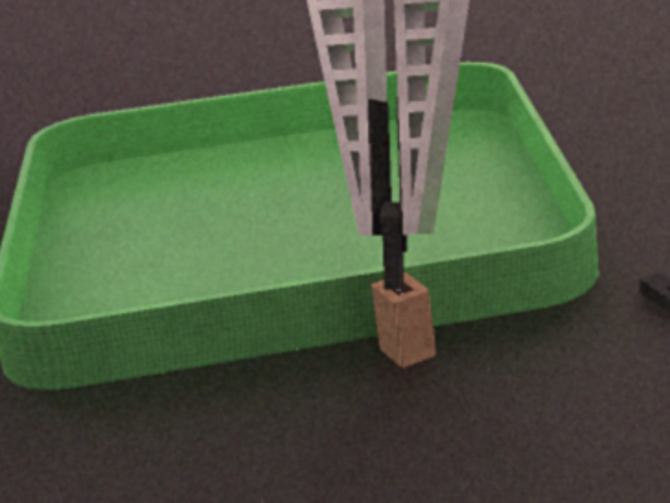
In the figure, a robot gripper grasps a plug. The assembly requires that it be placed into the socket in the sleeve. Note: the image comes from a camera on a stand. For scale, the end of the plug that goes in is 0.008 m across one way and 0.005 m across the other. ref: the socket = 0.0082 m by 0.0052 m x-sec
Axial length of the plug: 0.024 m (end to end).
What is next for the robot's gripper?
Tilt the plug's top 5° to the left, pivoting on its leading end. Turn it 34° anticlockwise, as seen from its top. Move the plug 1.4 mm to the right and 0.8 mm away from the viewer. Then guide it straight in.
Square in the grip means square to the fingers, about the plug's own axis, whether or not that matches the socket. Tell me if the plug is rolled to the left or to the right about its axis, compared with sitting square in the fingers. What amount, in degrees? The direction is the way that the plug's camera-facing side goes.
Unclear from this view: somewhere between 6° right and 37° right. I'd look again from closer, or from another side.
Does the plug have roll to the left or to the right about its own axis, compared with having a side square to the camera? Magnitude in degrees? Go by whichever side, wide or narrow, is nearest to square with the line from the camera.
Hard to tell from this view: probably between 14° left and 17° right. A closer look or another angle would help.
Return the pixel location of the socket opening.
(399, 287)
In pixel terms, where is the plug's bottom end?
(394, 283)
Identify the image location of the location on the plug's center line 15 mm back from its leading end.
(392, 236)
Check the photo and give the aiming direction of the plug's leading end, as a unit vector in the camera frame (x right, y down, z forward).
[-0.01, 0.90, 0.44]
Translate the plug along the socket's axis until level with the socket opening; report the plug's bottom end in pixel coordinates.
(395, 289)
